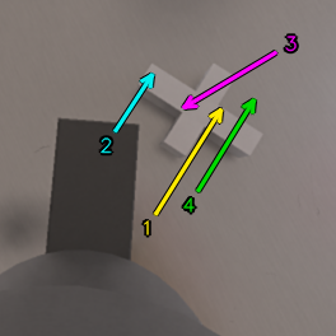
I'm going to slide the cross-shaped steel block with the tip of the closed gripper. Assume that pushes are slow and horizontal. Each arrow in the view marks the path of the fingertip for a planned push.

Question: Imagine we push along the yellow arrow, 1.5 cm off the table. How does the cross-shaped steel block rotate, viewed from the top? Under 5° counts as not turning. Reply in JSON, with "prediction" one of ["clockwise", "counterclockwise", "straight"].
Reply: {"prediction": "counterclockwise"}
